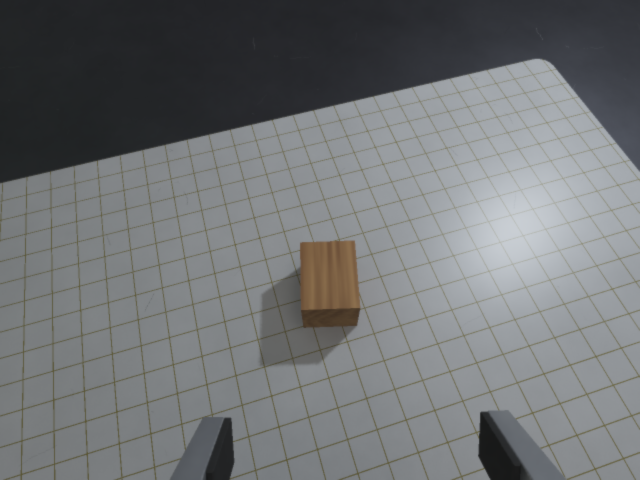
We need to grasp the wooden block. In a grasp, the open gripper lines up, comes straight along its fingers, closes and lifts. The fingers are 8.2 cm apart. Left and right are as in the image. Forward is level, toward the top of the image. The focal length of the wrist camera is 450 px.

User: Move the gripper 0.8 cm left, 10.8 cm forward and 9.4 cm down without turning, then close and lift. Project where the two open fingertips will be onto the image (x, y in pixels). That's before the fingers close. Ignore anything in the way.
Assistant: [263, 268] and [393, 265]

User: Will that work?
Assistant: No.

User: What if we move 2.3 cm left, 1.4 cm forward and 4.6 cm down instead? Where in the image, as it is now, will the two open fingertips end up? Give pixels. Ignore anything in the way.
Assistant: [203, 414] and [389, 409]

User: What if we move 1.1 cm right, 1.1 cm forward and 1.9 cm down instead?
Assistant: [273, 411] and [487, 406]
